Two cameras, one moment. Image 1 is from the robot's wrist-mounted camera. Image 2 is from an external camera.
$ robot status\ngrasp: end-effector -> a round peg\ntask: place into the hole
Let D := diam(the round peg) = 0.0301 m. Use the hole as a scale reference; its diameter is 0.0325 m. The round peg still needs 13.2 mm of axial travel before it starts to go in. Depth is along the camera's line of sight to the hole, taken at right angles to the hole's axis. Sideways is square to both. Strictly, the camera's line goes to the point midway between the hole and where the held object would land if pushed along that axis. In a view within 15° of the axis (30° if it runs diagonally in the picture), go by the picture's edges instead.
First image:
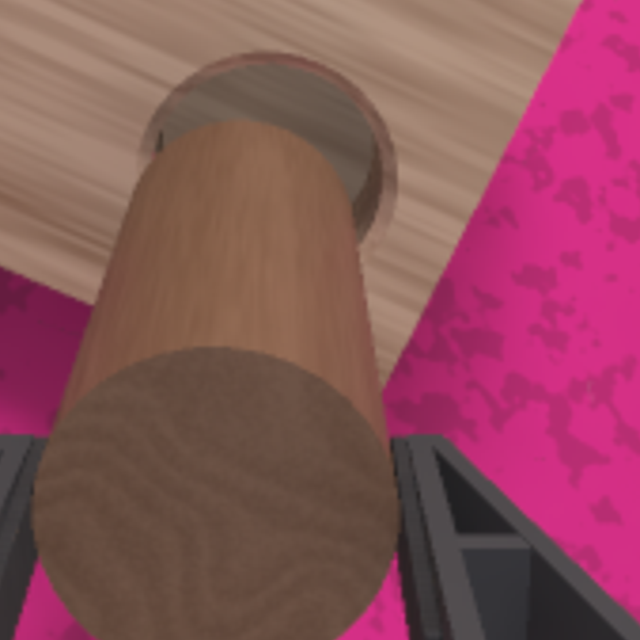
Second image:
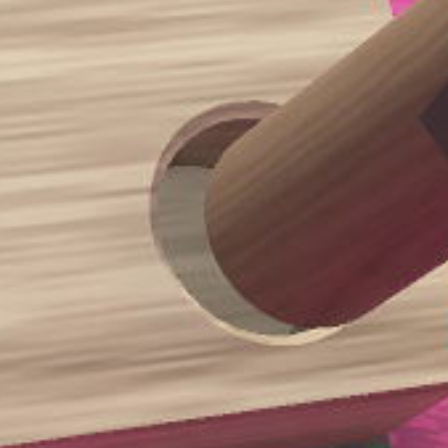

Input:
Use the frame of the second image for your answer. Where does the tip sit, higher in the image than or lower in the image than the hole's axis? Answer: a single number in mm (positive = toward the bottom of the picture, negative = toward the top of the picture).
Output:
3.2

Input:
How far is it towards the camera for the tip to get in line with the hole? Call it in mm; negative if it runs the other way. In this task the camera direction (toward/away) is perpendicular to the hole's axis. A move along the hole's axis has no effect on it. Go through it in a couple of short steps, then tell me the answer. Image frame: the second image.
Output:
The second image: tip at (304, 225), hole at (268, 222)
The first image: tip at (240, 233), hole at (266, 182)
Let g be the gap along the axis, d the offset away from the second image's camera, and s the offset downward in the second image
s ≈ 3.2 mm
In the second image it looks 3.7 mm out along the axis: 0.51 g + 0.86 d = 3.7
In the first image it looks -3.3 mm across the axis (right is positive): 1.0 d + 0.05 s = -3.3
Solving: g = 13.1 mm, d = -3.5 mm
Final answer: -3.5
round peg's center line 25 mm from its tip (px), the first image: (234, 295)
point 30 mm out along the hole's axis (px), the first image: (264, 247)
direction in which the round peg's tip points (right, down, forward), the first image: [0.00, -0.31, 0.95]
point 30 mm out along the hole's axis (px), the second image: (360, 156)
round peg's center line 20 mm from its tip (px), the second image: (366, 180)
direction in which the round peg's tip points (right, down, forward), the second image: [-0.44, 0.28, 0.85]
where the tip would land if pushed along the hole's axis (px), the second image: (264, 253)
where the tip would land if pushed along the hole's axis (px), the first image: (242, 205)
